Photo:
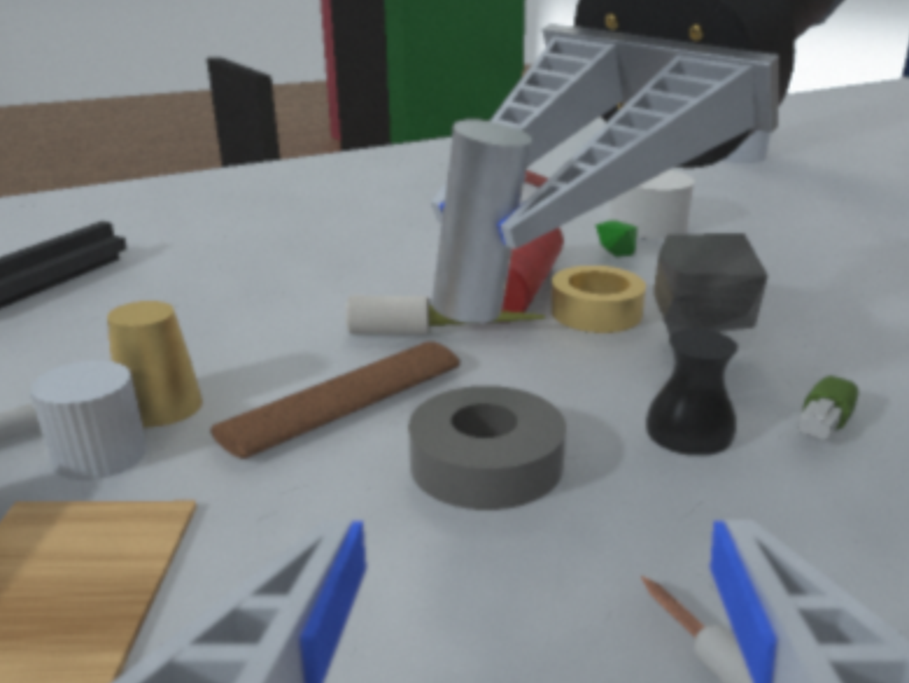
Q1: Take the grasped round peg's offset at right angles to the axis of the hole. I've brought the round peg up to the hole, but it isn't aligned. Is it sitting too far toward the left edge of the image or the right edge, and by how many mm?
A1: The left edge, 6 mm

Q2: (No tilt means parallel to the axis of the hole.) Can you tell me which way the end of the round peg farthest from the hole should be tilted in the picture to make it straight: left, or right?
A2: Left

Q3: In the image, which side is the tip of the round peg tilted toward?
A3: Left

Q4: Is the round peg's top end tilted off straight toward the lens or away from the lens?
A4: Toward the lens, 3.1 degrees.
